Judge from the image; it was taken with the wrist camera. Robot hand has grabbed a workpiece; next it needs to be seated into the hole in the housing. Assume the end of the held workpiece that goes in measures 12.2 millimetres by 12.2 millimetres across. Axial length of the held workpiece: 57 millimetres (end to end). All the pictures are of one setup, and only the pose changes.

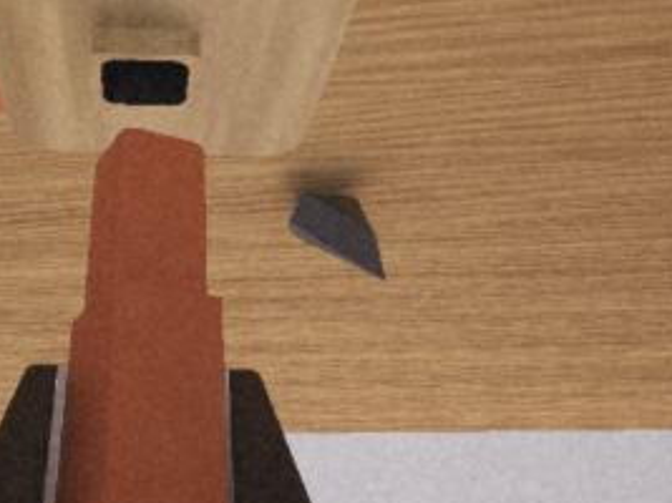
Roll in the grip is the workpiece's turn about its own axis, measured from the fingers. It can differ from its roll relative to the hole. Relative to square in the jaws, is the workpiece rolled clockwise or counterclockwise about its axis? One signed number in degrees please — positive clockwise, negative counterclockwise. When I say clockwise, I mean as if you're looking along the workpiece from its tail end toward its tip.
+22
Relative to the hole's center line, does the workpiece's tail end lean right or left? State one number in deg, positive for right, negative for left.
0
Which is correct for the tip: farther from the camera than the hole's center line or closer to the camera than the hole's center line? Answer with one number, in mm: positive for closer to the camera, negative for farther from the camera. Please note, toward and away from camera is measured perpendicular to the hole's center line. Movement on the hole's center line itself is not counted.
+1.1
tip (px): (149, 156)
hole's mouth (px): (144, 83)

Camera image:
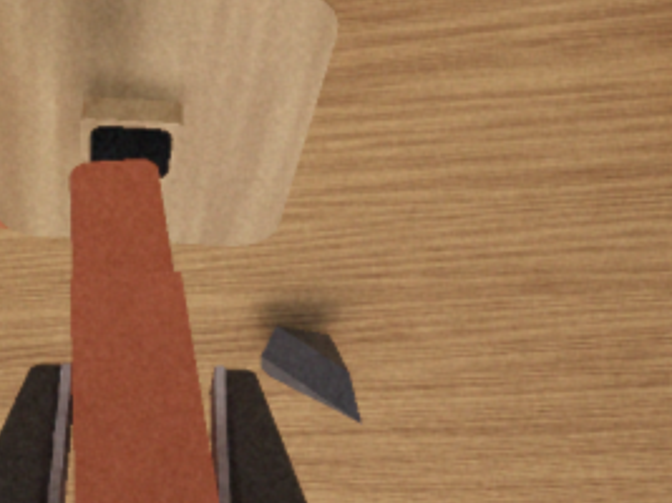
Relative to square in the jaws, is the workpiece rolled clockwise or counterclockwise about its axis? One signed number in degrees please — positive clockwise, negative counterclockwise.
0
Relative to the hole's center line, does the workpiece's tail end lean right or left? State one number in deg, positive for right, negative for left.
+6
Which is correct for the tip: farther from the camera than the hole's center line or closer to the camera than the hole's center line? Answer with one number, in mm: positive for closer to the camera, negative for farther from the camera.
+3.4
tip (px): (114, 191)
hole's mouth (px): (130, 153)

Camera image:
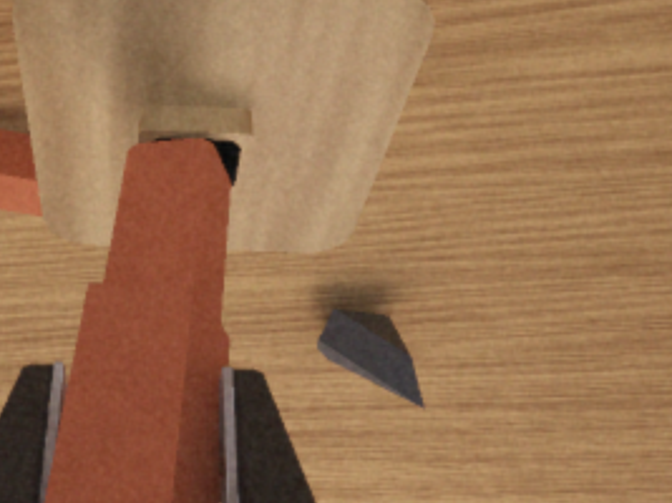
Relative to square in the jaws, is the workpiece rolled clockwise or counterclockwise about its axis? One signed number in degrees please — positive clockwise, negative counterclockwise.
-20
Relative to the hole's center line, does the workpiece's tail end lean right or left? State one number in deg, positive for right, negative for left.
-5
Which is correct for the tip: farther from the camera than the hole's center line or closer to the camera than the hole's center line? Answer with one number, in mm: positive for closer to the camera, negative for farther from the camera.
+0.9
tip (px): (180, 166)
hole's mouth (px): (192, 165)

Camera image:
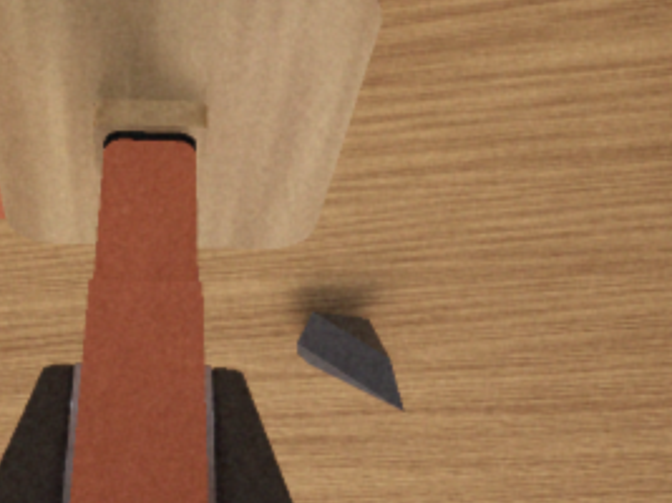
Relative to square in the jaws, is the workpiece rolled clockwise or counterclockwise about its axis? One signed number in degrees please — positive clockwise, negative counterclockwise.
0
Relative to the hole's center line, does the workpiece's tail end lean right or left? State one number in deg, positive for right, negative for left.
0
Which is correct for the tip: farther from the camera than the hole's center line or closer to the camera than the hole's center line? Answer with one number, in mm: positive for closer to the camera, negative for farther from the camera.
0.0
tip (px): (149, 166)
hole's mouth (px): (149, 159)

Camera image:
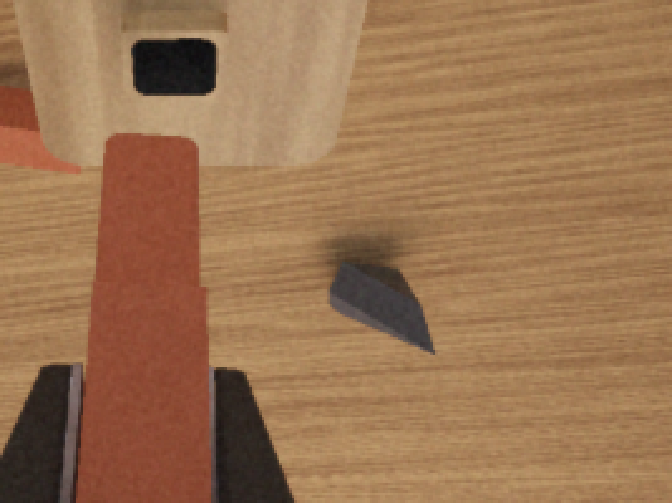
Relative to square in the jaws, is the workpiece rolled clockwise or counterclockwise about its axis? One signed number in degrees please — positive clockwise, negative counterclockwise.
+4
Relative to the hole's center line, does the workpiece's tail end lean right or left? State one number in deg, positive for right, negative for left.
0
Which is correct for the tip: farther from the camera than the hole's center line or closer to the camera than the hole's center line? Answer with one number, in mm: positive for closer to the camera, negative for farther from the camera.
-1.2
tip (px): (149, 158)
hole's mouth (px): (174, 68)

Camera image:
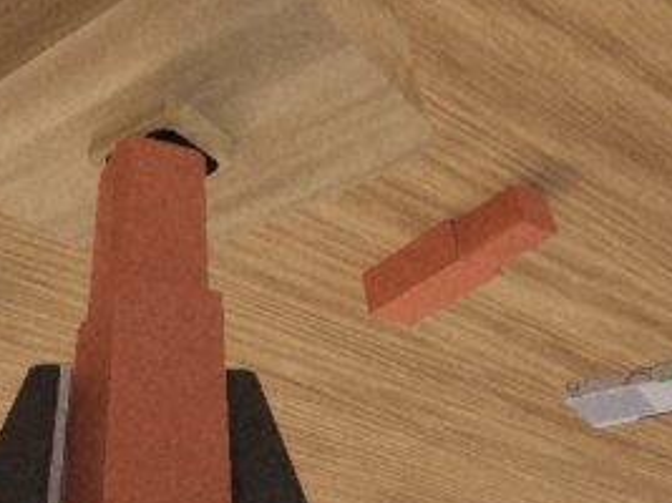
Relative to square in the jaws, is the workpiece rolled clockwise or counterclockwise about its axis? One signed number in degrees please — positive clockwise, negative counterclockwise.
+19
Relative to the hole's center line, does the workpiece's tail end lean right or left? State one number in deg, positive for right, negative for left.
0
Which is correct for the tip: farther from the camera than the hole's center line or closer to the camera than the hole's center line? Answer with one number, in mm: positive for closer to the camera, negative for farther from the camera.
+0.2
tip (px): (151, 166)
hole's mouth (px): (161, 164)

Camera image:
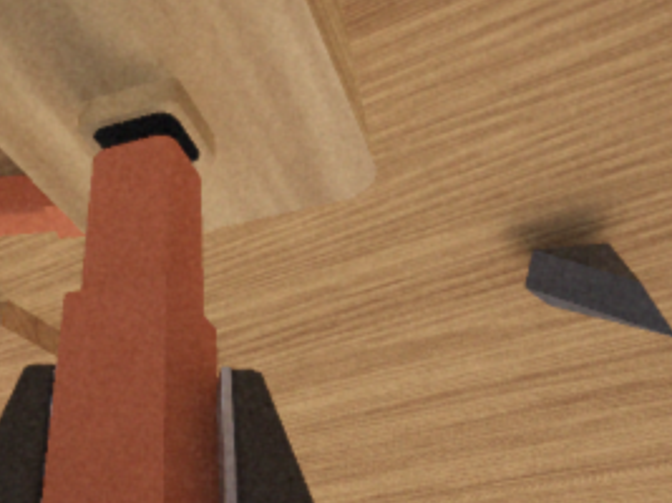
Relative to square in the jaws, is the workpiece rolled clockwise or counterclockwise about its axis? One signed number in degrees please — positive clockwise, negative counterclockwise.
-26
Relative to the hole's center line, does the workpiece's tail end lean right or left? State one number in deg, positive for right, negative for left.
0
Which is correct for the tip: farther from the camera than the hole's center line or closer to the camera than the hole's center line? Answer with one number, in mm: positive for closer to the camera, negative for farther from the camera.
0.0
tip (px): (147, 166)
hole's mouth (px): (147, 145)

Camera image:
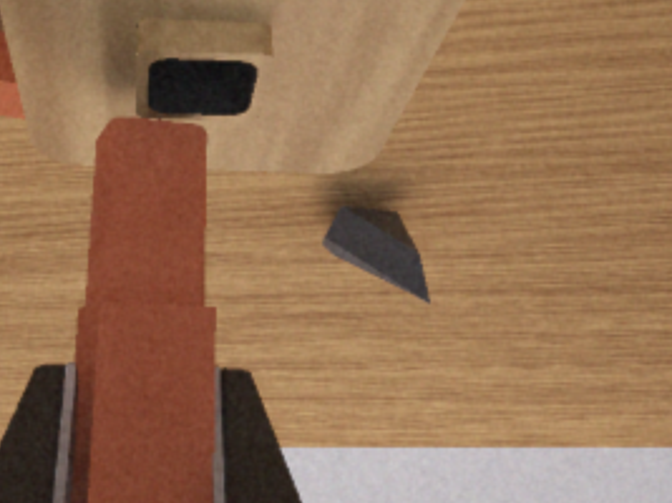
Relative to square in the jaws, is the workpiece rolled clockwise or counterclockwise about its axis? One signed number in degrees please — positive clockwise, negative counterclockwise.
+13
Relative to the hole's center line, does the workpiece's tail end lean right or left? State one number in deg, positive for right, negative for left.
-1
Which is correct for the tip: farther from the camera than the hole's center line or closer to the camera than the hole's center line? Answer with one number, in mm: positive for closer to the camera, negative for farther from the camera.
-8.2
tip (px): (150, 132)
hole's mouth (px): (201, 88)
